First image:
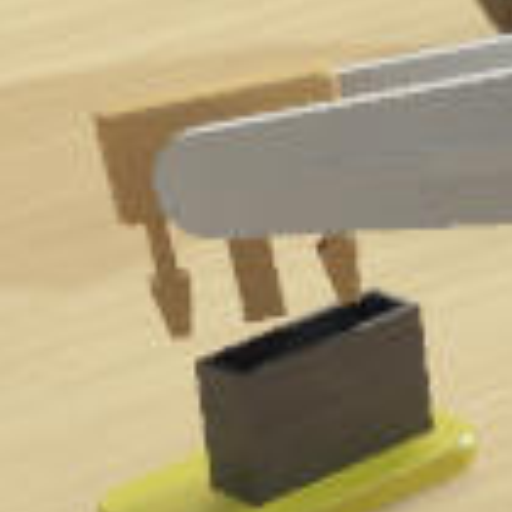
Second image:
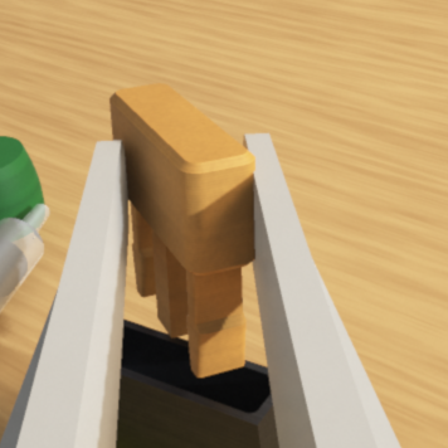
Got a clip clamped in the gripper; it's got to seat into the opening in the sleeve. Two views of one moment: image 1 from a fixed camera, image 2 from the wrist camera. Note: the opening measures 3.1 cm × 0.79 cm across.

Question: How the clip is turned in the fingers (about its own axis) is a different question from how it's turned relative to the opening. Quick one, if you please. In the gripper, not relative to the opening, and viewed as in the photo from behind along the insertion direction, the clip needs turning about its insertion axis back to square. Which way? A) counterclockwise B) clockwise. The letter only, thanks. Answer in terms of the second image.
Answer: B
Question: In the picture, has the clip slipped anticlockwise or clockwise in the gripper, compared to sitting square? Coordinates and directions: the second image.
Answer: anticlockwise
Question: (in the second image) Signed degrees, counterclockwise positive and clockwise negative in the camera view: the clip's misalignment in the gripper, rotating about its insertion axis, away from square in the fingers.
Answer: 20°
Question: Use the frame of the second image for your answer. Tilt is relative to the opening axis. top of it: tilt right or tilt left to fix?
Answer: left
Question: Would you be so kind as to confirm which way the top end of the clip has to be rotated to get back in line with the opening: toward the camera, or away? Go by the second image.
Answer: Toward
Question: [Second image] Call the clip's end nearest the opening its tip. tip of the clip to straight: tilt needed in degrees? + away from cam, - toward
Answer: +7°
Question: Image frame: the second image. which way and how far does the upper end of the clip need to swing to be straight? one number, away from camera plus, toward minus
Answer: -7°
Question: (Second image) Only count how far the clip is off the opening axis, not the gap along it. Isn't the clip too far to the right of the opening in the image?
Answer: Yes
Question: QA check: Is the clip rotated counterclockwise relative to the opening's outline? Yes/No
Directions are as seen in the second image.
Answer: No
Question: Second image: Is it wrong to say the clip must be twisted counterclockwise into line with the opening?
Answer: No
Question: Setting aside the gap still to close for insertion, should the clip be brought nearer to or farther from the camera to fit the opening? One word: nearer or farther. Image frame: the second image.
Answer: nearer
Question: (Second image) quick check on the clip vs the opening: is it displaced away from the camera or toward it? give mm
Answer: away from the camera, 6.5 mm
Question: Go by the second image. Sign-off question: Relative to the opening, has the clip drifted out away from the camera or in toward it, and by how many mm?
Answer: Out away from the camera, 6.5 mm
